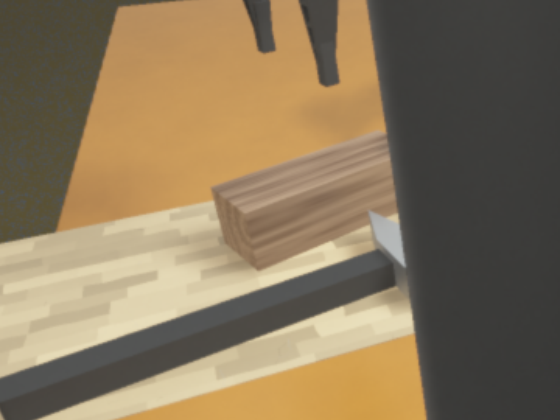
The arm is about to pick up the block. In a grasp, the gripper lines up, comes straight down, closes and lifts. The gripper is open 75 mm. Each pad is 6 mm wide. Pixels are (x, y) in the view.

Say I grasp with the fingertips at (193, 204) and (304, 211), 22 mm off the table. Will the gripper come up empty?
Yes
